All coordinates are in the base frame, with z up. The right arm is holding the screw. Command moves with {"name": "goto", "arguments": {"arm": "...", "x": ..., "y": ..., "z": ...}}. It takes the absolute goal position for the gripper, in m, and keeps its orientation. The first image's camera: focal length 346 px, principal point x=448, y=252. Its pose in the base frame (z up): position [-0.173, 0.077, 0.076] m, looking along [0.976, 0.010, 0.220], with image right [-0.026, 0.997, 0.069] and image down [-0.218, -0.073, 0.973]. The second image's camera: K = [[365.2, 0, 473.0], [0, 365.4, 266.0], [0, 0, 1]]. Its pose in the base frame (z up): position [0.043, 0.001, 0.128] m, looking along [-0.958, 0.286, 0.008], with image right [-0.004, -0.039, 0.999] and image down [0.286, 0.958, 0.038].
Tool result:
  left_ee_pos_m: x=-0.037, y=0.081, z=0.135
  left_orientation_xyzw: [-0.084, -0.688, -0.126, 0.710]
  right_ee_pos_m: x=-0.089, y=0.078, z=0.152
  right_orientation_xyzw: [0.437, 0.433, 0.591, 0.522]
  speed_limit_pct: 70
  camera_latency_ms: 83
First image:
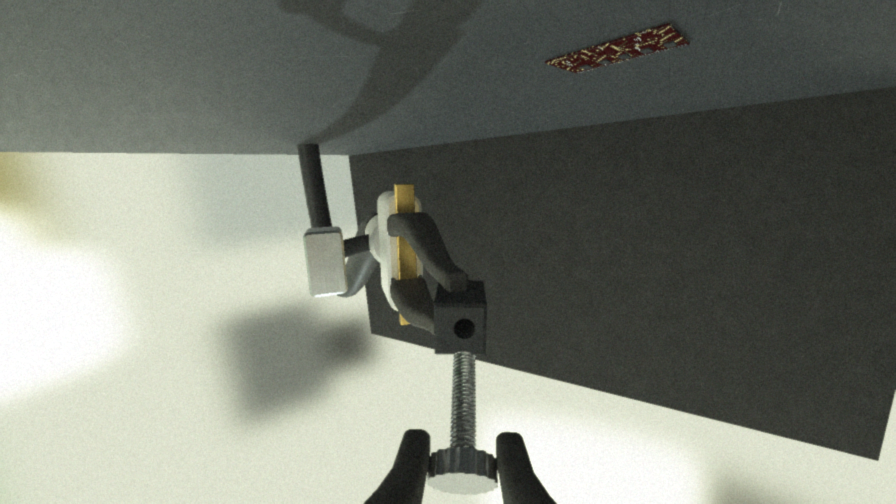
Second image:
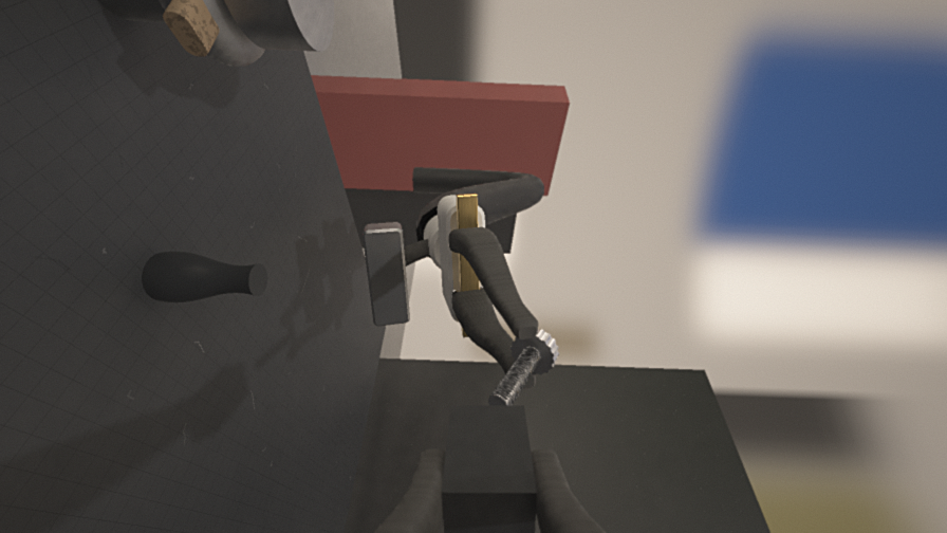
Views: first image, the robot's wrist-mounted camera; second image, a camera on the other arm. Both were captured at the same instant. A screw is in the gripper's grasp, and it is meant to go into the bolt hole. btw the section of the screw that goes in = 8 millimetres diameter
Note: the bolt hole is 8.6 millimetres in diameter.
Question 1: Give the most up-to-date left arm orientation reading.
[-0.084, -0.688, -0.126, 0.710]
